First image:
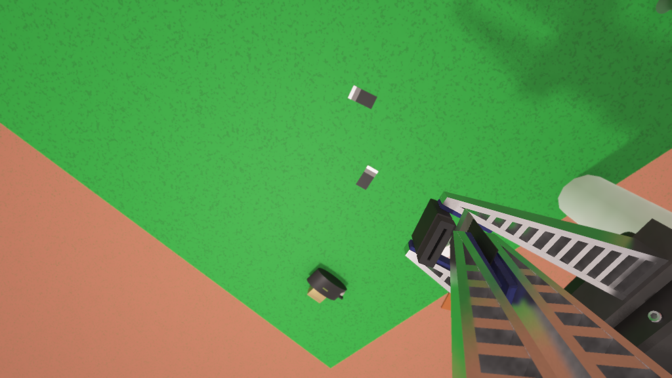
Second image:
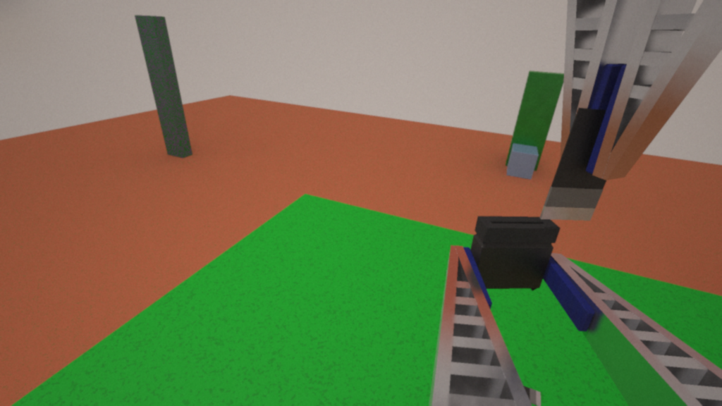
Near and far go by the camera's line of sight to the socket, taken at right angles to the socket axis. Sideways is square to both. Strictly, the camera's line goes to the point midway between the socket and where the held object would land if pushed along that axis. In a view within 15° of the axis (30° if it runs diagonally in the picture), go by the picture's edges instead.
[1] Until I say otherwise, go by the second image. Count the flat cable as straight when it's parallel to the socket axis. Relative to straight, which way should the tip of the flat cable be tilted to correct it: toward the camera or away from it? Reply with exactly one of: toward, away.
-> away
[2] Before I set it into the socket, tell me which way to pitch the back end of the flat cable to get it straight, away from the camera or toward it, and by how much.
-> Toward the camera by 3°
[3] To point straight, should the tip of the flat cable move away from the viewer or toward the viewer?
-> away
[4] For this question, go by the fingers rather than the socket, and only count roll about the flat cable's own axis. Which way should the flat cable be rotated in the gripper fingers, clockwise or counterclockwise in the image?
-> Counterclockwise
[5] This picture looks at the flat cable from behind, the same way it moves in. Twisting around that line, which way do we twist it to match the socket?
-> Clockwise.
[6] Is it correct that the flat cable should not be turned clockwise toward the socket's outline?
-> No
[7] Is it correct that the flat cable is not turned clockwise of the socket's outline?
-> Yes
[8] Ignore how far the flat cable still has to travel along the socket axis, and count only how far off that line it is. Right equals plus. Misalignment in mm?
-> 11.5 mm
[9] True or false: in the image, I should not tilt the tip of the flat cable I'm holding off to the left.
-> True
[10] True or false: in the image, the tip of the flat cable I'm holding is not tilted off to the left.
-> False
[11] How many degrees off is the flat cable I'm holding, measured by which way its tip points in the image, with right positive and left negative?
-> -2°
